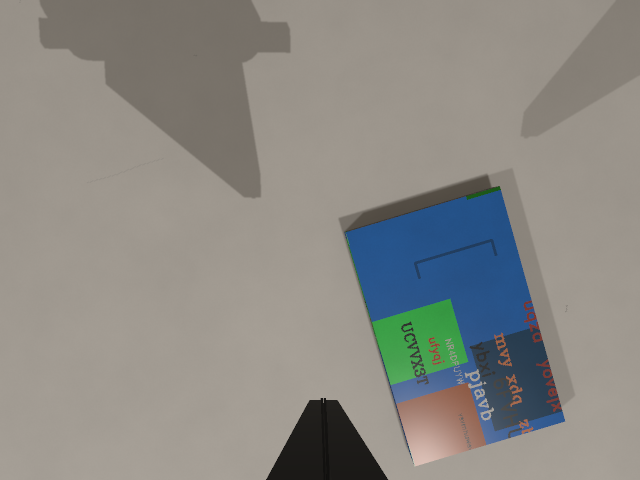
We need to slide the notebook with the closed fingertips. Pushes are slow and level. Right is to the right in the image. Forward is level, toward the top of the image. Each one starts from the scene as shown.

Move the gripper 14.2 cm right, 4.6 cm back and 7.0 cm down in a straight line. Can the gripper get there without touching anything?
Yes

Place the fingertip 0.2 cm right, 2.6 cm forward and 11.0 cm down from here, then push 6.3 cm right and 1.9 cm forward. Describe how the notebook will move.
It slides, and turns clockwise by about 25° (seen from above).

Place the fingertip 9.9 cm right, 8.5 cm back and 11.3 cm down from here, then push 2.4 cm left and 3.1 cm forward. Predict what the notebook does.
It slides, and turns clockwise by about 10° (seen from above).

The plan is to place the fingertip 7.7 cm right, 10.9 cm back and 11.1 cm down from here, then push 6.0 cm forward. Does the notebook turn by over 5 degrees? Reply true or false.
false

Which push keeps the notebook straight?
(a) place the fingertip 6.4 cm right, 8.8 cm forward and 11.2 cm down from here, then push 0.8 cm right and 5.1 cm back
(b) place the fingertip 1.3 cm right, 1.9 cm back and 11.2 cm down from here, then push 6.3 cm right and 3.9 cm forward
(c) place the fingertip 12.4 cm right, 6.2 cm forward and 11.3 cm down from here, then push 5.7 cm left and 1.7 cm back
(a)

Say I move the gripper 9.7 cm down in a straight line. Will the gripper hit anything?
No.

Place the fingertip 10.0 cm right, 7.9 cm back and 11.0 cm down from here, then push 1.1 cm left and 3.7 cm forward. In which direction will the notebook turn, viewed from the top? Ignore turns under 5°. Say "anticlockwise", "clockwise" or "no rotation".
no rotation

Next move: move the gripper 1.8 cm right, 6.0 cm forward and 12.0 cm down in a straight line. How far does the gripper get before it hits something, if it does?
About 11.9 cm
